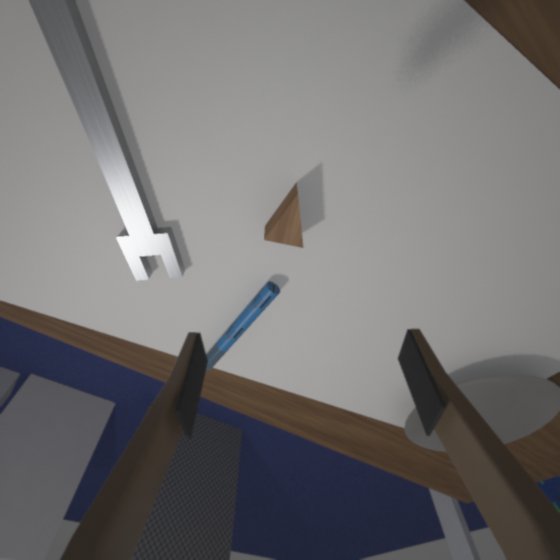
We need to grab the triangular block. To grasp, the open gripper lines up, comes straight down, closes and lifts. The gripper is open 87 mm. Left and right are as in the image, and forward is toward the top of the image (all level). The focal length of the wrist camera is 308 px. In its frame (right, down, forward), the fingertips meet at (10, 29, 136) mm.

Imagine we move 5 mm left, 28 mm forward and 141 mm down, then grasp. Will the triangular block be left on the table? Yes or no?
No
